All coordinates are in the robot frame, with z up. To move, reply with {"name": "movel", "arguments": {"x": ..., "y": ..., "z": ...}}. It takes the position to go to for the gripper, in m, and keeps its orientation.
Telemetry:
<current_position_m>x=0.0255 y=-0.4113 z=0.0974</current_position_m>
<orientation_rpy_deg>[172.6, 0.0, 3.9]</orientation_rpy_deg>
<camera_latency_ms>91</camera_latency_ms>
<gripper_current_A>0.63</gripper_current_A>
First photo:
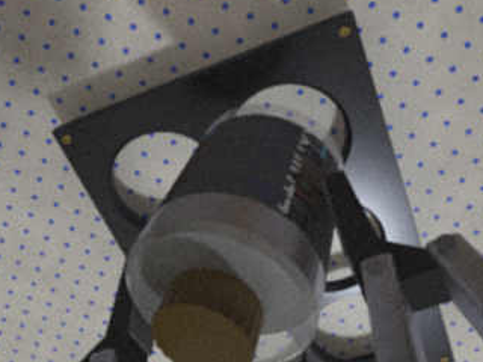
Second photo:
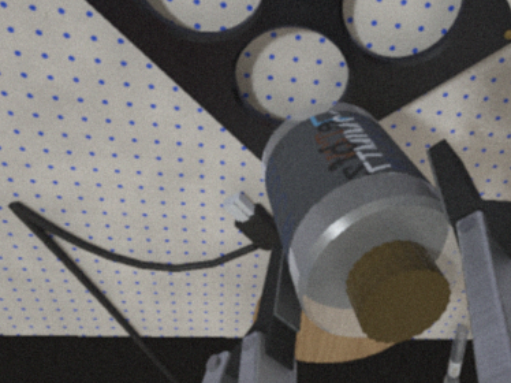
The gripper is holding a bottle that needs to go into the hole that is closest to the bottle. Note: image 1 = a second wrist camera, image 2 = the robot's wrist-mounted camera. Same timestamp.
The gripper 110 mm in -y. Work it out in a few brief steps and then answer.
Now at x=0.0255 y=-0.4113 z=0.0974
Move by x=0.0000 y=-0.1100 z=0.0000
x: 0.0255 + 0.0000 = 0.0255
y: -0.4113 - 0.1100 = -0.5213
z: 0.0974 + 0.0000 = 0.0974
So: {"name": "movel", "arguments": {"x": 0.0255, "y": -0.5213, "z": 0.0974}}
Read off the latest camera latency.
91 ms
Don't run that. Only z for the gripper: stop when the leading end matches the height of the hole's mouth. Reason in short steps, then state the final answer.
Now at x=0.0255 y=-0.4113 z=0.0974
Move by x=0.0000 y=0.0000 z=-0.0466
x: 0.0255 + 0.0000 = 0.0255
y: -0.4113 + 0.0000 = -0.4113
z: 0.0974 - 0.0466 = 0.0508
So: {"name": "movel", "arguments": {"x": 0.0255, "y": -0.4113, "z": 0.0508}}
